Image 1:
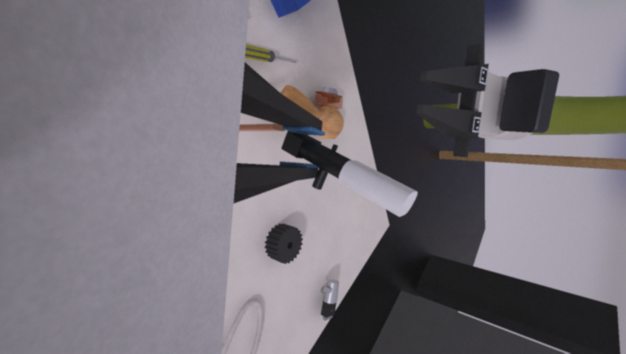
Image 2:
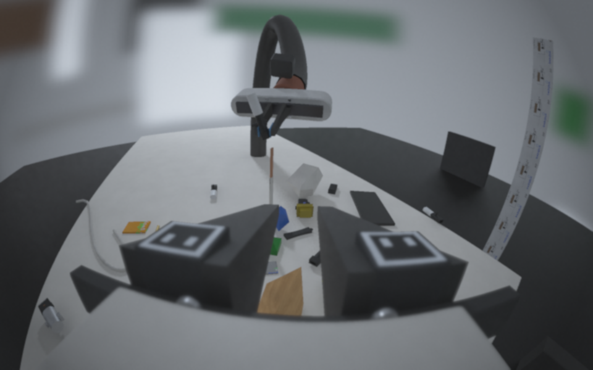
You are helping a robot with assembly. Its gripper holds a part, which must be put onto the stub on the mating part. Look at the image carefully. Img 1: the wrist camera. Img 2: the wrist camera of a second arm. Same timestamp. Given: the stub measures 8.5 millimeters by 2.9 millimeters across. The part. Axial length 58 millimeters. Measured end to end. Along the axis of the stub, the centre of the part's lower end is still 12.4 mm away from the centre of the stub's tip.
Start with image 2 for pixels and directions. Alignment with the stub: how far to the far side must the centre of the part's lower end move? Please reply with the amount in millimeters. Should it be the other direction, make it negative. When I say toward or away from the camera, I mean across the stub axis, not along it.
-3

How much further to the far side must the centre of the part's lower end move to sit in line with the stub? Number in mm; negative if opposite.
-3

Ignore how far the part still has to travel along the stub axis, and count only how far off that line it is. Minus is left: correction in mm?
6 mm

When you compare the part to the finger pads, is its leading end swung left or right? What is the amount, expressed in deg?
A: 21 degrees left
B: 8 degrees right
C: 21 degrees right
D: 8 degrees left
C

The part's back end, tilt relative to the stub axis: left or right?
left

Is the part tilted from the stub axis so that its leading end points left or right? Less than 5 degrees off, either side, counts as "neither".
right

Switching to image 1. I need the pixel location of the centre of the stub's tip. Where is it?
(279, 127)

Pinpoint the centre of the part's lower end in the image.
(293, 141)

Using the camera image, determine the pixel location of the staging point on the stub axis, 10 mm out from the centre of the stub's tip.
(293, 127)

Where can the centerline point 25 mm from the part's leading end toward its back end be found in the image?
(336, 164)

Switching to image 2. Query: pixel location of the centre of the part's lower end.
(267, 137)

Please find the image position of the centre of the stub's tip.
(272, 148)

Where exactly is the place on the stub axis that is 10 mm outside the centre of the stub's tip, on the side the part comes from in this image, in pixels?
(272, 140)

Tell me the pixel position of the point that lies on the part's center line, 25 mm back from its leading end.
(260, 119)

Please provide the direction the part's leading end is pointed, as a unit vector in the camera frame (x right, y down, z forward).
[0.31, 0.85, 0.43]

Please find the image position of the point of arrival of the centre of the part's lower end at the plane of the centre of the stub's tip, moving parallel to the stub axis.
(267, 147)

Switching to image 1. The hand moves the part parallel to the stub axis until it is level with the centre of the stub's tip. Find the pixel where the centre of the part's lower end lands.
(275, 140)

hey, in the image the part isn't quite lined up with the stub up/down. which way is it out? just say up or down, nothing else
down

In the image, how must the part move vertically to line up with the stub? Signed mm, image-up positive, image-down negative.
+6 mm

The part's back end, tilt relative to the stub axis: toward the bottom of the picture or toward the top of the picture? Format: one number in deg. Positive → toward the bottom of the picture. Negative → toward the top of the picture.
+21

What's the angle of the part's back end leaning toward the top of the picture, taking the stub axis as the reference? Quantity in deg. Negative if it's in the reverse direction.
-21
